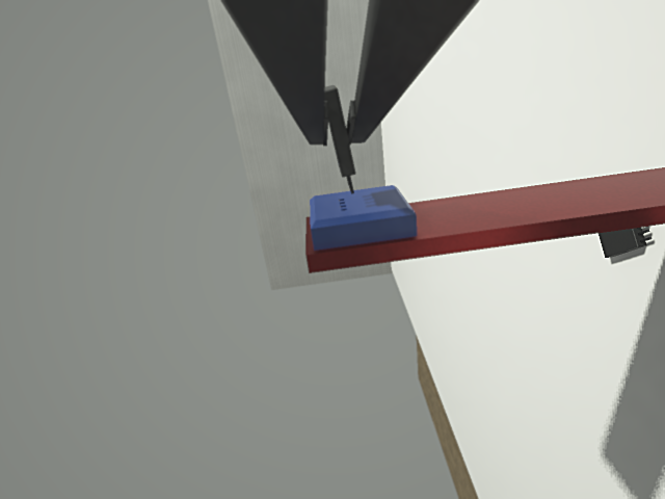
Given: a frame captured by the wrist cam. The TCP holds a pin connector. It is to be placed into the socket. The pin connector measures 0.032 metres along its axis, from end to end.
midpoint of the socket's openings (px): (342, 204)
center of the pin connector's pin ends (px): (351, 188)
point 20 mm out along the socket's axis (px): (335, 145)
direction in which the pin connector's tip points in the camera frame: [0.23, 0.88, 0.41]
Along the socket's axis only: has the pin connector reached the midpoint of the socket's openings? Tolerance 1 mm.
no
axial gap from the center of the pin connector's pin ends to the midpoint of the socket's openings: 5.2 mm
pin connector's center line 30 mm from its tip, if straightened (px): (340, 93)
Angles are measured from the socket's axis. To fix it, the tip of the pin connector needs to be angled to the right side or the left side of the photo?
It needs to be angled to the left side.
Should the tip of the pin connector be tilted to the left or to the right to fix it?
The tip should be tilted to the left.
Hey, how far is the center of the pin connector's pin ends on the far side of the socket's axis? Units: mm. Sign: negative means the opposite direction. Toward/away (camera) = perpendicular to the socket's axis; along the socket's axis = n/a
-0.5
